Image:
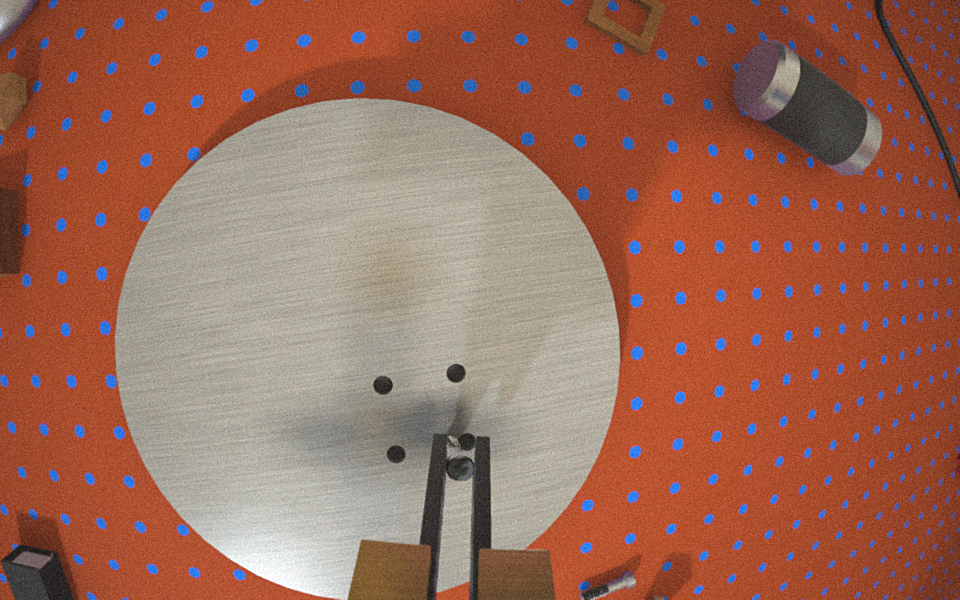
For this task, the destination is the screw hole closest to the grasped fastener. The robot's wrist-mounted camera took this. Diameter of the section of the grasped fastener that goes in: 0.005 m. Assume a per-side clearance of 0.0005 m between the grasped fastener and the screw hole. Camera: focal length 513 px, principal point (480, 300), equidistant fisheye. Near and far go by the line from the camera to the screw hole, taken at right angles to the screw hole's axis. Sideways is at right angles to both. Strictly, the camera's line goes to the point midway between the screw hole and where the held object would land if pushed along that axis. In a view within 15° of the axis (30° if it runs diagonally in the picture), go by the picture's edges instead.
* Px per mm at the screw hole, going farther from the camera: 3.0
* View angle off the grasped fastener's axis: 19.9 deg
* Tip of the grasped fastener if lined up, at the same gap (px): (467, 442)
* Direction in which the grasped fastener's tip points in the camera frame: [-0.18, -0.05, 0.98]
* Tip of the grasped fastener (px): (450, 442)
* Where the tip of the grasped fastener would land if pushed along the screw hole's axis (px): (450, 442)
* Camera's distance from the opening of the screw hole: 16.2 cm
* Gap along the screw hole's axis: 0.2 mm
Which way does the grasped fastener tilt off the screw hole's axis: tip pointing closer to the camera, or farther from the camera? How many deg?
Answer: 0.0 deg
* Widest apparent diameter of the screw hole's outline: 19 px
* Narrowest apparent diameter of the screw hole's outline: 18 px
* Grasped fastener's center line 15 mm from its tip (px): (456, 459)
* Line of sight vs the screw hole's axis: 20.5 deg
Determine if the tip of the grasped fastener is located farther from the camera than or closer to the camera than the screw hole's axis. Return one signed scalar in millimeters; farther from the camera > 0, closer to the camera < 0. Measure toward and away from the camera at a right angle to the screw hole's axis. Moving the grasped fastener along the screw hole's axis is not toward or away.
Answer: -1.9
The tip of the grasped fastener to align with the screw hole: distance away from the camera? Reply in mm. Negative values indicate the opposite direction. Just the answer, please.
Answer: 1.9
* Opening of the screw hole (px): (467, 442)
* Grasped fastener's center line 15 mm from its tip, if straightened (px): (456, 459)
